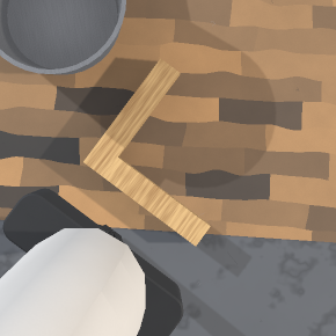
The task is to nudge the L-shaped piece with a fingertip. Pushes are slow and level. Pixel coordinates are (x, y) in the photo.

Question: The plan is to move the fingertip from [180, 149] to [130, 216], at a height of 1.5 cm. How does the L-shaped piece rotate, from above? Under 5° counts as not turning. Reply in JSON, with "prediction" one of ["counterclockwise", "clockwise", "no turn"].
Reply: {"prediction": "clockwise"}
